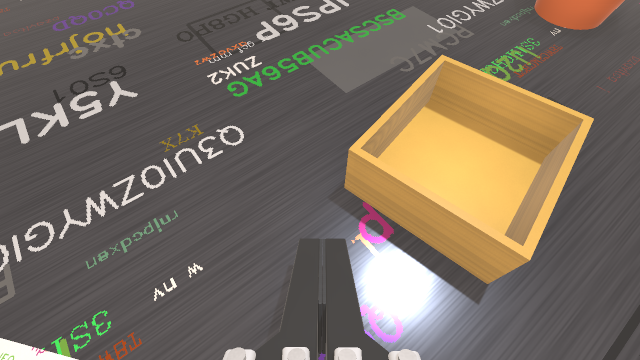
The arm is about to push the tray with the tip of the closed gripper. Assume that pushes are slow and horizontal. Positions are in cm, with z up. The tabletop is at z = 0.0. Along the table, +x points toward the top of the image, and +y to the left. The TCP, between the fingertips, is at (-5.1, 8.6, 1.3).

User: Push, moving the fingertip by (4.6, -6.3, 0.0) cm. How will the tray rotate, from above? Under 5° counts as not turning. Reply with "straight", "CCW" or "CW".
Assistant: straight
